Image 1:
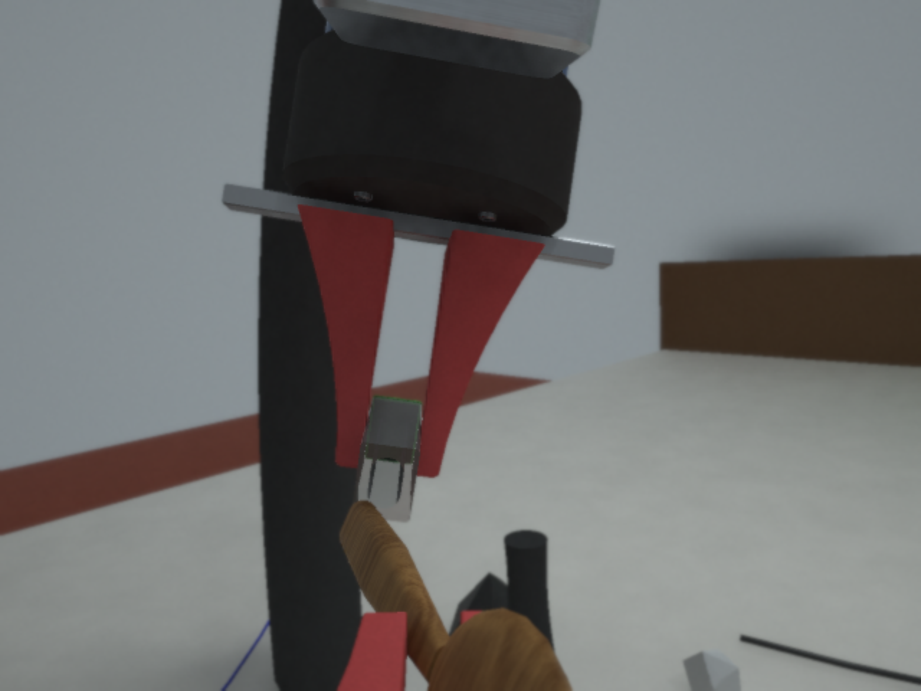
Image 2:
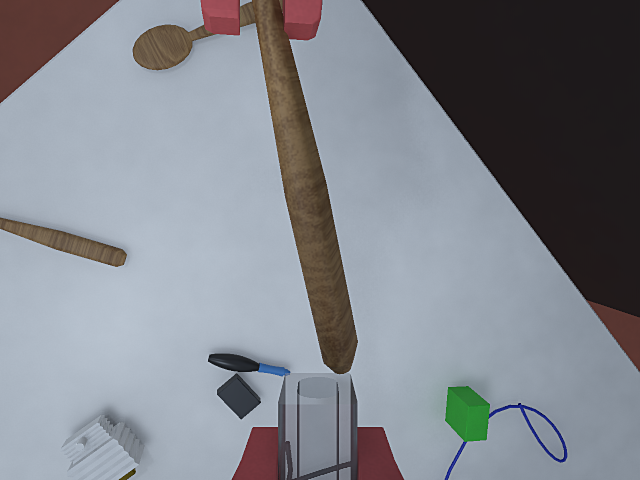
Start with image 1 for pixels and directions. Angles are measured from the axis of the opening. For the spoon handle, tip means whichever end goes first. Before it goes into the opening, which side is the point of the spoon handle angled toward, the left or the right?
It's angled toward the left.
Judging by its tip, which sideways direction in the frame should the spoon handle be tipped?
Right
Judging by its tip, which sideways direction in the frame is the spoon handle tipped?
Left
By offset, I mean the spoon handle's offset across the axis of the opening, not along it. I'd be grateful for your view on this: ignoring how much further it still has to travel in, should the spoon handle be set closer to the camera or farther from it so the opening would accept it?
closer
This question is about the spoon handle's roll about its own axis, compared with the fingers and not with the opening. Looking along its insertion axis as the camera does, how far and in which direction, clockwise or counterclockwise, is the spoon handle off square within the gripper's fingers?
It's 24° clockwise off square in the fingers.
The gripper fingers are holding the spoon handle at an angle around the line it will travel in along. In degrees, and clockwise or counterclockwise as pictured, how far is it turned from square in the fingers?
24 degrees, clockwise
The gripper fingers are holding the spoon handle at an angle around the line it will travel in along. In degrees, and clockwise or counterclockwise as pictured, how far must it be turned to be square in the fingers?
24 degrees, counterclockwise
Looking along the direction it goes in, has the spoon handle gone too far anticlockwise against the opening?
No
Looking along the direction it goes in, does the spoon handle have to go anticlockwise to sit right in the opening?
Yes
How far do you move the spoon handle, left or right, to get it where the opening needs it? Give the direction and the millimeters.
6.1 mm right
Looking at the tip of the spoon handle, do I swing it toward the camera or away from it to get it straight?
Toward
